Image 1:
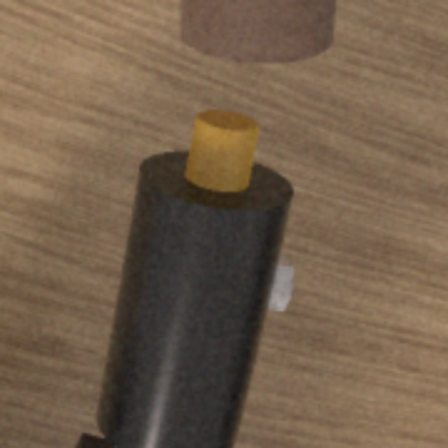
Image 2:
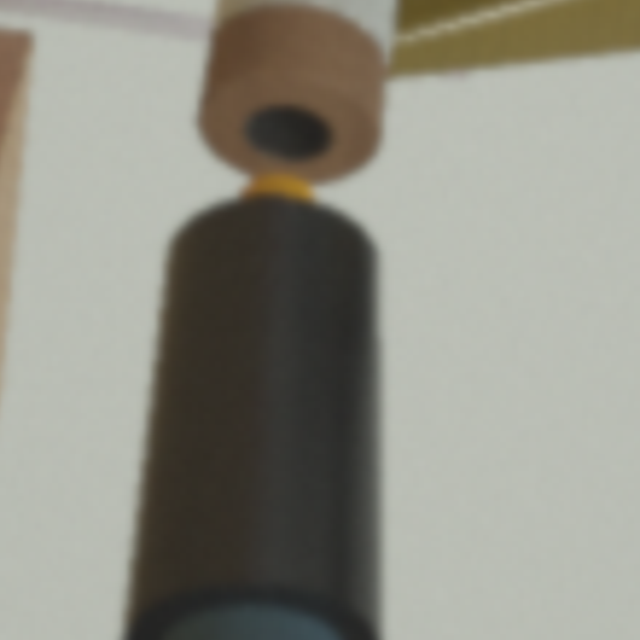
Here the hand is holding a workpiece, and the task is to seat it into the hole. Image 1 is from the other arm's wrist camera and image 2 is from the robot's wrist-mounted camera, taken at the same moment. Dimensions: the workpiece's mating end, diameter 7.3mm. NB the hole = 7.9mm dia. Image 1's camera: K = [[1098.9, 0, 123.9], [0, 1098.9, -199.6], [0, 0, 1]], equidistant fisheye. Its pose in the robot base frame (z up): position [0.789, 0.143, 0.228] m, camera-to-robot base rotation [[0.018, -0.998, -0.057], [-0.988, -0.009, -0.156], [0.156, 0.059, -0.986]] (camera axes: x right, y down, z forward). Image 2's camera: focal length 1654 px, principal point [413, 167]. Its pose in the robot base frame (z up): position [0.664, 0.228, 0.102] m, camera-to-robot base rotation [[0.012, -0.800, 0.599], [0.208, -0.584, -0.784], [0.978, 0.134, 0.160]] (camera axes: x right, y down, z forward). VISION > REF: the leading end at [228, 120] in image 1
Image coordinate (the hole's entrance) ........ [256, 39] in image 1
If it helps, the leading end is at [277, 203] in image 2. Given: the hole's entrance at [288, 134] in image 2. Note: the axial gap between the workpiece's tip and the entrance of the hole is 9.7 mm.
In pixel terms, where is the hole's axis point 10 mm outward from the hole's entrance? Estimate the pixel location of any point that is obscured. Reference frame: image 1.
[251, 122]
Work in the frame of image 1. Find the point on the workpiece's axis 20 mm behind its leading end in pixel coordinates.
[198, 275]
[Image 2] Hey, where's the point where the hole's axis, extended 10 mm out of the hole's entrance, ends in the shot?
[277, 224]
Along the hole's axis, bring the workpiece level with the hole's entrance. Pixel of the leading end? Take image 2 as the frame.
[288, 115]
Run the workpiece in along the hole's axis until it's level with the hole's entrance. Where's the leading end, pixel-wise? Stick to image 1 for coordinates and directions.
[232, 39]
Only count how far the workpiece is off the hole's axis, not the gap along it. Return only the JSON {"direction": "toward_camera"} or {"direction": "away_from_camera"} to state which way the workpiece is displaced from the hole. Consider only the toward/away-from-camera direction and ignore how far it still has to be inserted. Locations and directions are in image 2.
{"direction": "toward_camera"}
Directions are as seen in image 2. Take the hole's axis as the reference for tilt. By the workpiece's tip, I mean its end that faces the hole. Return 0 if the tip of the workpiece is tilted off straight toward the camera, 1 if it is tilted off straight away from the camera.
1
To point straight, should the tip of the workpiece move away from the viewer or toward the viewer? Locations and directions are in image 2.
toward
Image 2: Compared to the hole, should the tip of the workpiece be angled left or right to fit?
Right.
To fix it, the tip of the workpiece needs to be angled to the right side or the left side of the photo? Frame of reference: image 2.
It needs to be angled to the right side.
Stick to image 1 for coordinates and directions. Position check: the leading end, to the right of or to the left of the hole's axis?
left
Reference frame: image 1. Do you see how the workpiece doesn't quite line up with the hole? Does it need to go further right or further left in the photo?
It needs to go further right.
